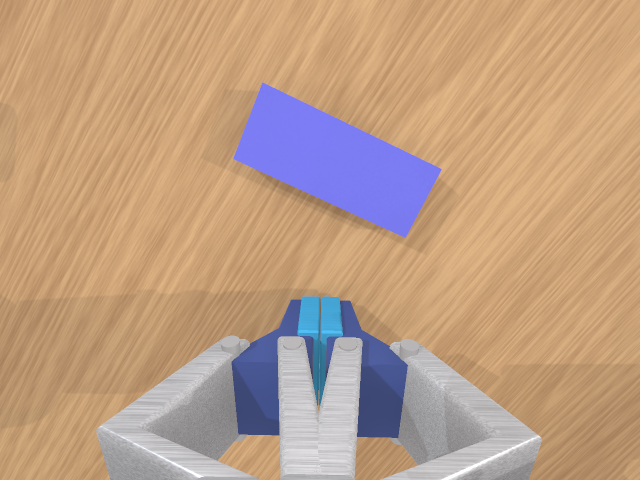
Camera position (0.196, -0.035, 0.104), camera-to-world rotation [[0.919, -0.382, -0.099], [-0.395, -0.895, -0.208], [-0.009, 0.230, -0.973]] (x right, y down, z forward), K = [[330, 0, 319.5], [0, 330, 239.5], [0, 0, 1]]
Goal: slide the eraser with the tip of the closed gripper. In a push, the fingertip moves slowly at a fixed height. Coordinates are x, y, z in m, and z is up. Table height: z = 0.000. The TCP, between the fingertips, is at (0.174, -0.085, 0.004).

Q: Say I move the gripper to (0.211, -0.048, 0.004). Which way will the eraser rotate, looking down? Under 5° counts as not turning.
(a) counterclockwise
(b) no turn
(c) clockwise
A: a

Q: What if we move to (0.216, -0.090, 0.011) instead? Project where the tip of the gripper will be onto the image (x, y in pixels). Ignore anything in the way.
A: (453, 309)

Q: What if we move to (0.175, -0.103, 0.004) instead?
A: (343, 373)

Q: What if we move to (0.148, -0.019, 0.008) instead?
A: (150, 178)

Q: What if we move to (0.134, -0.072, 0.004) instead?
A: (197, 340)
